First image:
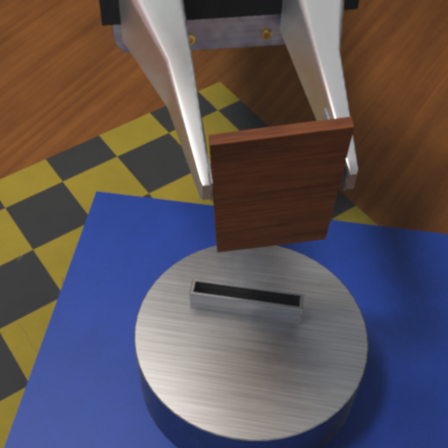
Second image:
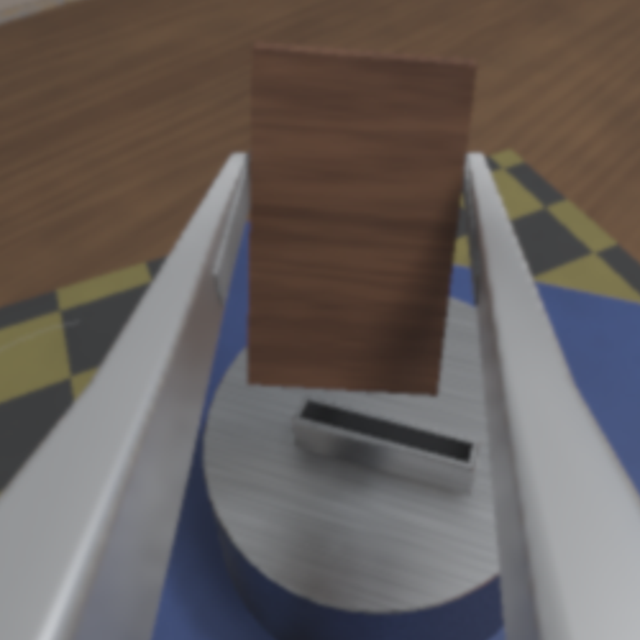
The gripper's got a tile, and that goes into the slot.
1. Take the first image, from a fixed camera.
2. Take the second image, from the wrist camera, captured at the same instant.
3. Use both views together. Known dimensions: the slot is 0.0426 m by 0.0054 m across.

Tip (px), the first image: (270, 241)
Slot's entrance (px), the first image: (246, 293)
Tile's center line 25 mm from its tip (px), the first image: (273, 211)
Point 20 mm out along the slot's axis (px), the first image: (248, 263)
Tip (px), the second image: (343, 385)
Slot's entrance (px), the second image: (385, 430)
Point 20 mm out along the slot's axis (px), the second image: (385, 376)
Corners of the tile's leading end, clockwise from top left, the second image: (249, 374), (436, 385), (437, 397), (246, 385)
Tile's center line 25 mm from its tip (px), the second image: (350, 285)
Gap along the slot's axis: 24.5 mm
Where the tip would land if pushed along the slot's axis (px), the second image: (346, 453)
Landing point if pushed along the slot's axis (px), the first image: (266, 279)
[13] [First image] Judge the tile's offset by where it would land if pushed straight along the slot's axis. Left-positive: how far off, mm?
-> -7.3 mm
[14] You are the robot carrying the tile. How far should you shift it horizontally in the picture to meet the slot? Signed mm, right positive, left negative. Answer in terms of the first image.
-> -7.3 mm
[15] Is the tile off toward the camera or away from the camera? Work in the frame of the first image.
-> away from the camera
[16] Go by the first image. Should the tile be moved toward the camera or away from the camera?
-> toward the camera
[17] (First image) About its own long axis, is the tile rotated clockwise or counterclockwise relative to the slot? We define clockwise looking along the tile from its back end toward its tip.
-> Counterclockwise
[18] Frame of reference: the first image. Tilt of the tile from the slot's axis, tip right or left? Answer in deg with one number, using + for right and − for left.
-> 0.8
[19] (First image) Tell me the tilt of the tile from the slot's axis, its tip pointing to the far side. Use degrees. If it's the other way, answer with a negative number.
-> 14.1
